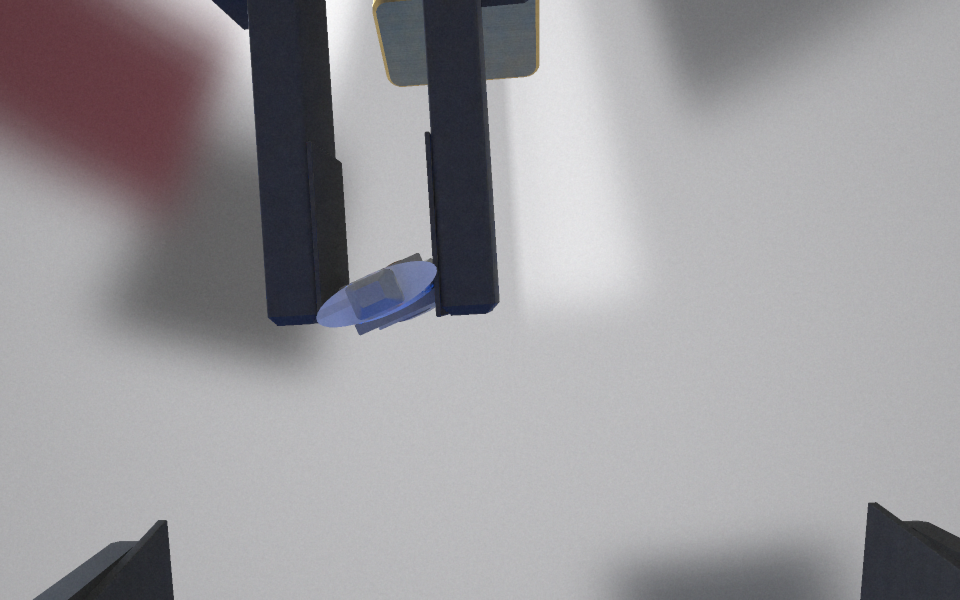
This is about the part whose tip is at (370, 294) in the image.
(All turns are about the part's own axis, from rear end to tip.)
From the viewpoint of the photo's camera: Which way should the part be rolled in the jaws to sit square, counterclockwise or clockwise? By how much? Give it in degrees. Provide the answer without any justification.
21° clockwise
